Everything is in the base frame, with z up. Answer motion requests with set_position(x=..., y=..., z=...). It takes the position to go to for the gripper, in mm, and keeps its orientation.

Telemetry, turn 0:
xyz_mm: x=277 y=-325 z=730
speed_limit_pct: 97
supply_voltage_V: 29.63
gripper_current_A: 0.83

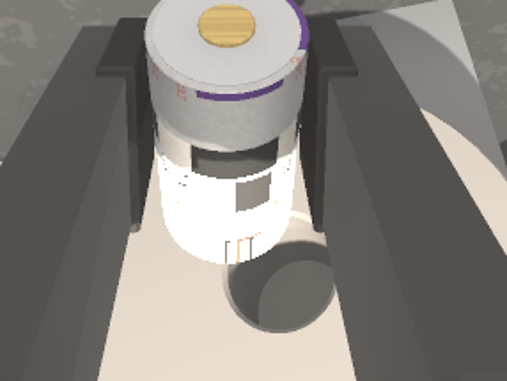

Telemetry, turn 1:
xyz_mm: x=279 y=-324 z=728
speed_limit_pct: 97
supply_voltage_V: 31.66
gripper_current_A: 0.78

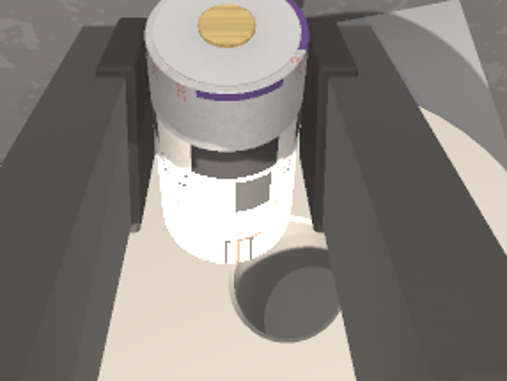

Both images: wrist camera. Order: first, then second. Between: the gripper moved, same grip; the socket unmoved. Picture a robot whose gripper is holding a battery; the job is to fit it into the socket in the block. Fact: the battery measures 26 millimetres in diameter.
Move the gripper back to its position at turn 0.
set_position(x=277, y=-325, z=730)
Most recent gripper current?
0.78 A
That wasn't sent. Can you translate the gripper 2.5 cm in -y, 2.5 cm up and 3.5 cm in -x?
set_position(x=244, y=-349, z=753)
